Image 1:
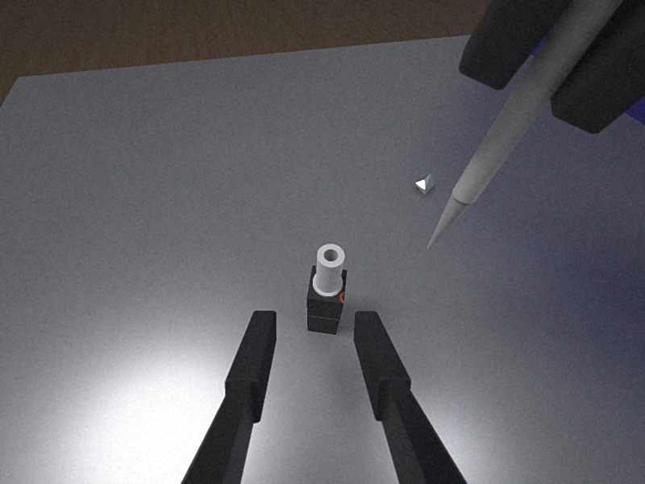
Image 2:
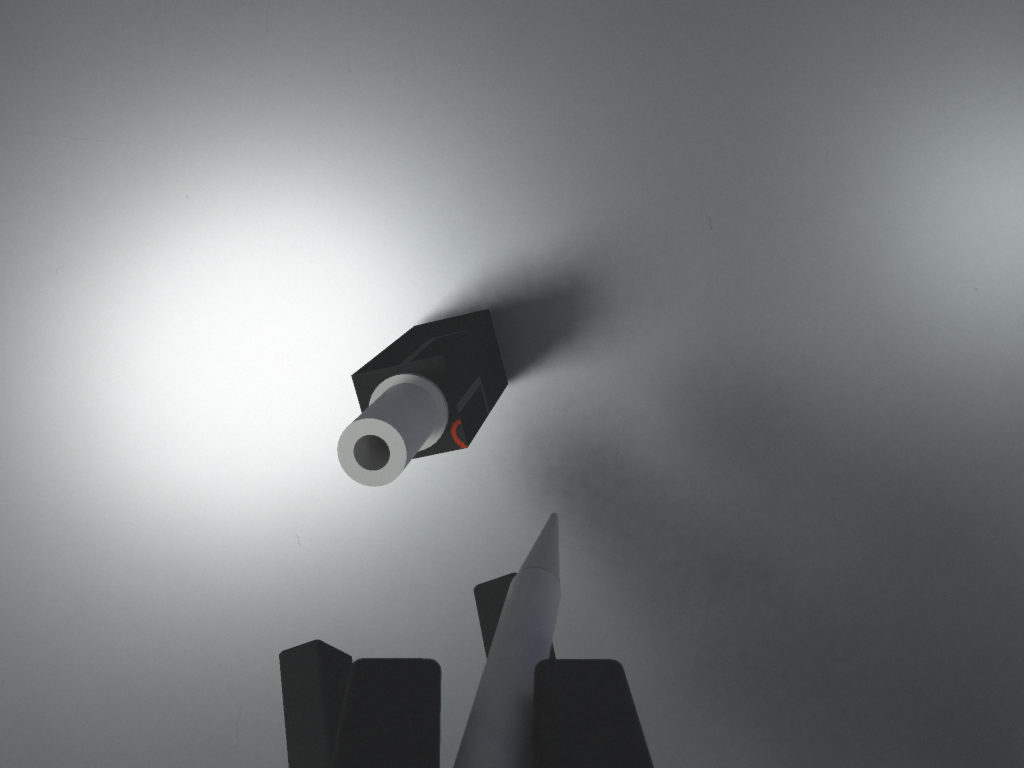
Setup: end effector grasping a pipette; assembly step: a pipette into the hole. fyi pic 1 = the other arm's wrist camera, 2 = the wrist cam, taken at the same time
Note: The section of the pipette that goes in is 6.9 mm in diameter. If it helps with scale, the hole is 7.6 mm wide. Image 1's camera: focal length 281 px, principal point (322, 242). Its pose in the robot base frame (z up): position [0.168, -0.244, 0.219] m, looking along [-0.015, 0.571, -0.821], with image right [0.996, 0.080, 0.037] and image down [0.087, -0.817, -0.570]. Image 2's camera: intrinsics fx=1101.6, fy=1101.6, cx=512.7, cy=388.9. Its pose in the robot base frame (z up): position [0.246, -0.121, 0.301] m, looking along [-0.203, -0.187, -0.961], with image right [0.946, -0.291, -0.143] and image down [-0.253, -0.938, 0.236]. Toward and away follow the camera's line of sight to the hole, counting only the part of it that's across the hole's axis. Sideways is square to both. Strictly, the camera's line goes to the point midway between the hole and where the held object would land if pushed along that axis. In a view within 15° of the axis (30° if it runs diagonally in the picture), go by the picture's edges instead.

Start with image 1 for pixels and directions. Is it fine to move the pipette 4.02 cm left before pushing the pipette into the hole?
Yes. It's already straight, so go ahead.
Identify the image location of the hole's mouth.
(330, 255)
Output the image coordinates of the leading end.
(428, 248)
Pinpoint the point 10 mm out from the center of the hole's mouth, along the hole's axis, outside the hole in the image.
(332, 244)
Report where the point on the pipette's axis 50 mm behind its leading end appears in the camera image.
(499, 141)
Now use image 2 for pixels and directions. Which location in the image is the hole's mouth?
(371, 452)
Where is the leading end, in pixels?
(554, 516)
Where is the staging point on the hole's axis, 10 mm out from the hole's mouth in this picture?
(357, 467)
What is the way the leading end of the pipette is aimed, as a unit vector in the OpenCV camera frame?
[0.13, -0.24, 0.96]
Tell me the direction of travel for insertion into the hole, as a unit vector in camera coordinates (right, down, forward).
[0.14, -0.24, 0.96]
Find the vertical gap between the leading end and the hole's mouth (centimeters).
3.07 cm
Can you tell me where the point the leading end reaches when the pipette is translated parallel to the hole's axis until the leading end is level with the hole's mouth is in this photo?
(571, 462)
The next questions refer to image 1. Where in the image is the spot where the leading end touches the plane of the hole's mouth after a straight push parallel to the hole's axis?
(407, 282)
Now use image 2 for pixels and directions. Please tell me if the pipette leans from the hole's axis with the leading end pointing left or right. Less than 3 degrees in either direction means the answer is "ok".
ok
